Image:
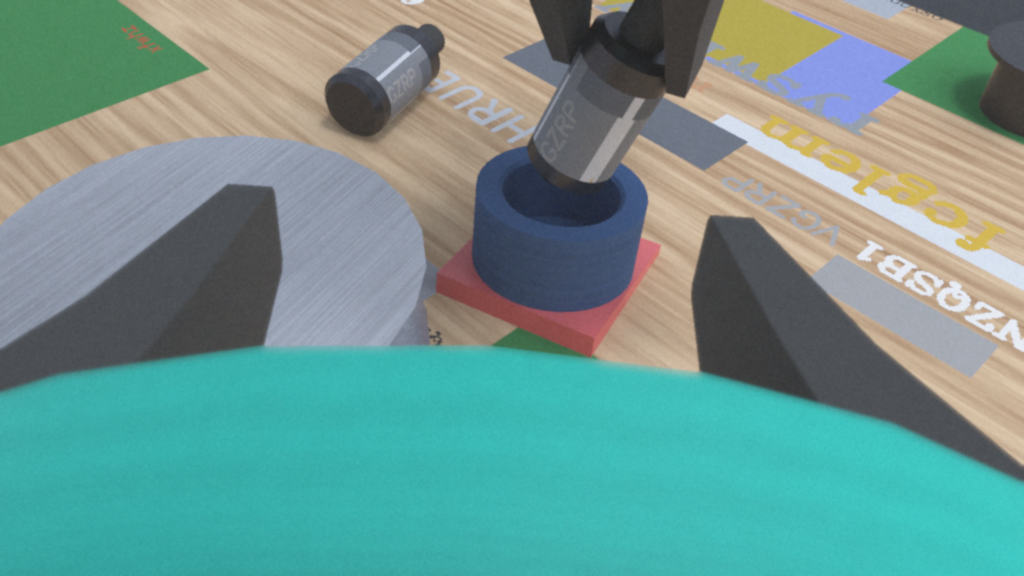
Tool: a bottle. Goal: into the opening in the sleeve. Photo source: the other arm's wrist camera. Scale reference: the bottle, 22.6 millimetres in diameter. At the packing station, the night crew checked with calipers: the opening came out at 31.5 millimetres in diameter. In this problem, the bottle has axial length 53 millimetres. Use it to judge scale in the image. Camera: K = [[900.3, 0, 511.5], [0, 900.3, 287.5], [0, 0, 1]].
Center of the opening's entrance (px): (562, 189)
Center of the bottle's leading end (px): (564, 167)
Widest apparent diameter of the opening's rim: 120 px
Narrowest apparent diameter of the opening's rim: 66 px
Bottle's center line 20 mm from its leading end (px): (599, 108)
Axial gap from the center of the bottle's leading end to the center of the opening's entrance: 7 mm
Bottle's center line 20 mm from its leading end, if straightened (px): (573, 97)
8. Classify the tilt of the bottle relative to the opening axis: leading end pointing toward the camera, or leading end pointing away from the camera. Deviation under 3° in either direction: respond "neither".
Away
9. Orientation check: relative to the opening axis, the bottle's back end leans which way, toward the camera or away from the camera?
Toward
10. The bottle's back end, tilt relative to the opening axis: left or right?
Right
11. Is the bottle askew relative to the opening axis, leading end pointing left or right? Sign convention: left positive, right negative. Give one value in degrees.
19
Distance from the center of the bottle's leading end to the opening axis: 1 mm
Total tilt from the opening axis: 20°
